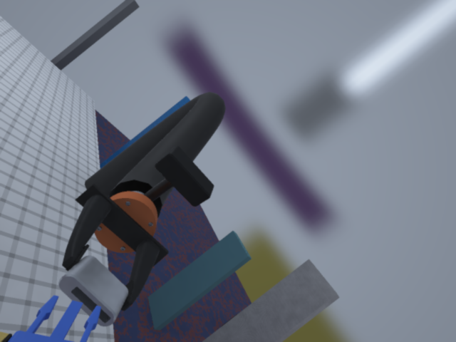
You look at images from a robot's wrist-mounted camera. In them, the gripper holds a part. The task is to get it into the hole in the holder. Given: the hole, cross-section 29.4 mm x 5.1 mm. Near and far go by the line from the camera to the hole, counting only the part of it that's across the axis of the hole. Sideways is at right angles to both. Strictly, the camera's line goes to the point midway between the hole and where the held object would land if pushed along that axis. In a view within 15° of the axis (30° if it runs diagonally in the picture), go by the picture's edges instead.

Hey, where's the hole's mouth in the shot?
[91, 305]
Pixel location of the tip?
[76, 304]
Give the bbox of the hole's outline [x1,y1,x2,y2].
[70, 286, 111, 323]
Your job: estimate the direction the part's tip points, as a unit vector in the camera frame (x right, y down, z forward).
[-0.21, -0.15, 0.97]
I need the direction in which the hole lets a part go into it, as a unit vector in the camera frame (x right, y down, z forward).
[-0.12, -0.08, 0.99]
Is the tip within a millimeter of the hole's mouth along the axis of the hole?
no
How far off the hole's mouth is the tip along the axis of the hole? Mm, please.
12.7 mm
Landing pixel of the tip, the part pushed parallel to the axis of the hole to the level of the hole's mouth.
[86, 291]
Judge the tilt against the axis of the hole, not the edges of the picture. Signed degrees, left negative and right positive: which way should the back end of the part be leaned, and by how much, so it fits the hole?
-7°
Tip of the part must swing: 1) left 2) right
2
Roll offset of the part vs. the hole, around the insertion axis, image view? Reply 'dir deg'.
ccw 25
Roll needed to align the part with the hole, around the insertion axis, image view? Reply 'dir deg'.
cw 25
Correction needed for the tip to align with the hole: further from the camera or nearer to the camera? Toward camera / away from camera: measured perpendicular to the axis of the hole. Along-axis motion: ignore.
further
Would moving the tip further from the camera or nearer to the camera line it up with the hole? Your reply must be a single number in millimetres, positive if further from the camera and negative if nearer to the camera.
+5.8
